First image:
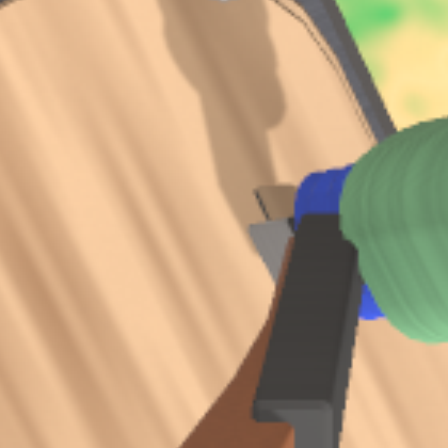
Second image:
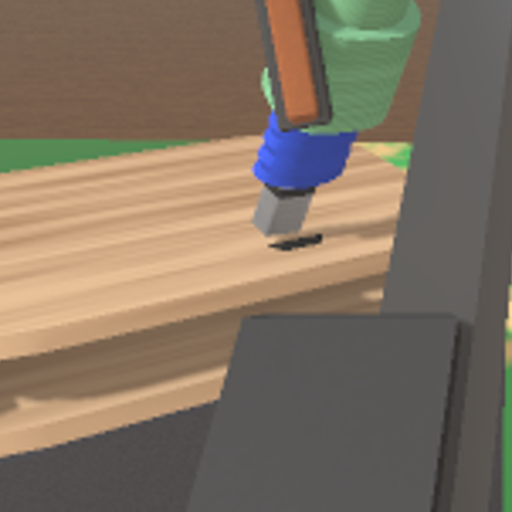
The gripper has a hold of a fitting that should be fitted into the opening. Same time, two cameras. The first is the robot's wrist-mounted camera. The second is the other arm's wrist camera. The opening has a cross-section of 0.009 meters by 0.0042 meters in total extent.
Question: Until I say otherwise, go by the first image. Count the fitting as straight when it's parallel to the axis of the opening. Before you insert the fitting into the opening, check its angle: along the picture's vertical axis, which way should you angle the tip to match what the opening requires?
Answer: Up
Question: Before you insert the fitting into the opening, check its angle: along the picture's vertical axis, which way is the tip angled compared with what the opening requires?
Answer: Down
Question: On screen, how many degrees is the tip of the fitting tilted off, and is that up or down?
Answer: 16°, down
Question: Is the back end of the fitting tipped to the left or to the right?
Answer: right
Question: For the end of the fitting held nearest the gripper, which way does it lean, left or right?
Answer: right
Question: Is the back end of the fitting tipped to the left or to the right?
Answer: right
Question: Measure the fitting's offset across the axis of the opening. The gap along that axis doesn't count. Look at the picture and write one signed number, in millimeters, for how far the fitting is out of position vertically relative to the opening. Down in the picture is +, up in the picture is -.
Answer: +3.0 mm
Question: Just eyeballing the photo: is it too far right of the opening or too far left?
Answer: It's too far left.
